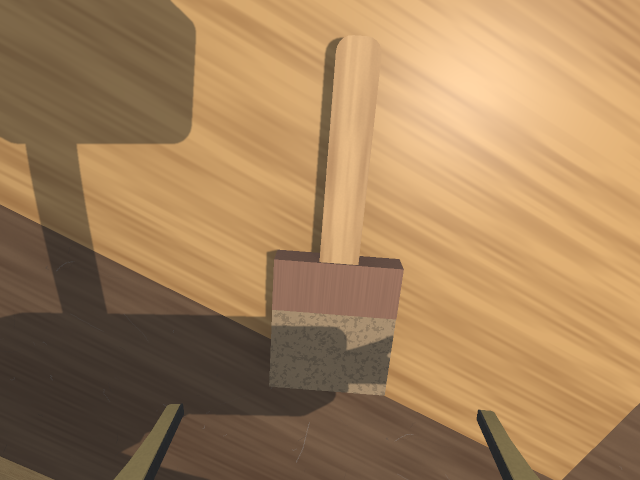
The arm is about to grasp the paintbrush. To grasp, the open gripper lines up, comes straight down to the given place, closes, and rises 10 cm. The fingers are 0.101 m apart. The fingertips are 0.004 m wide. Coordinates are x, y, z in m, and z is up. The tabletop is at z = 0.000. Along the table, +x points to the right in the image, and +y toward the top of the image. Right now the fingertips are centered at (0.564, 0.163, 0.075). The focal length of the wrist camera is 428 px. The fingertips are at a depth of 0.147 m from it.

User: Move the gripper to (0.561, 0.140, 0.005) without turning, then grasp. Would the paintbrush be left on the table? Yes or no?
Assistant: No

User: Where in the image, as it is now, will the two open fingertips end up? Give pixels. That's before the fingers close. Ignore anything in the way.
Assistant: (226, 349) and (422, 353)

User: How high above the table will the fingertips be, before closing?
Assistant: 0.005 m

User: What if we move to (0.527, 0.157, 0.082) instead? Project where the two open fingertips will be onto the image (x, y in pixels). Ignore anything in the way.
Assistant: (69, 434) and (368, 440)

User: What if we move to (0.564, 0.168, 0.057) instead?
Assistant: (197, 365) and (463, 370)

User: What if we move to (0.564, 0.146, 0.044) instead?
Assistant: (211, 390) and (448, 394)

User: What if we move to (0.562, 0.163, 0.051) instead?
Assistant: (197, 367) and (452, 372)

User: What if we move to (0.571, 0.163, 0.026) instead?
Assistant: (233, 334) and (457, 337)

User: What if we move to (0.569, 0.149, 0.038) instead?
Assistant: (226, 375) and (458, 379)

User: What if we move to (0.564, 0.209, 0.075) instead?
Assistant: (168, 287) and (495, 291)

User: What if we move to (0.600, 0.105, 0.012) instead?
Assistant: (301, 415) and (494, 419)
